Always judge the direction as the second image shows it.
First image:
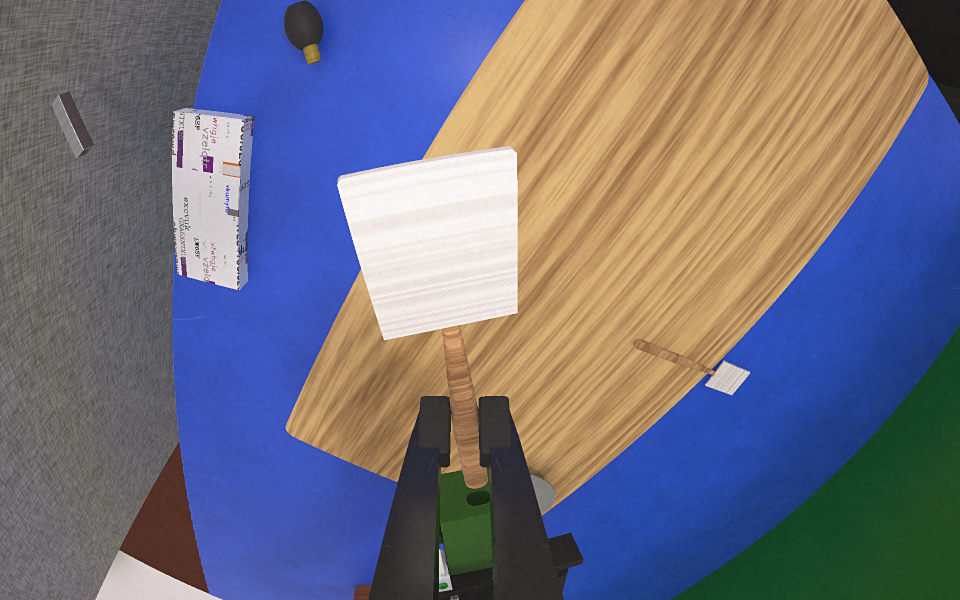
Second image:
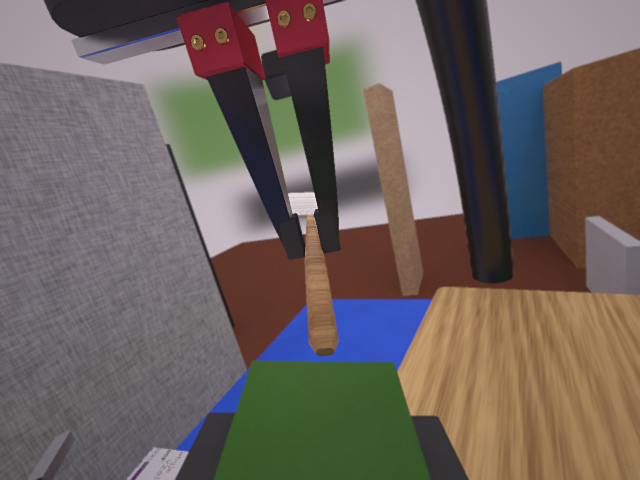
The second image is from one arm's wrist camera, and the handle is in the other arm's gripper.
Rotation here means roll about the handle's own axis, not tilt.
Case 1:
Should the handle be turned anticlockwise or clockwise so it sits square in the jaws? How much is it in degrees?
anticlockwise, 12°
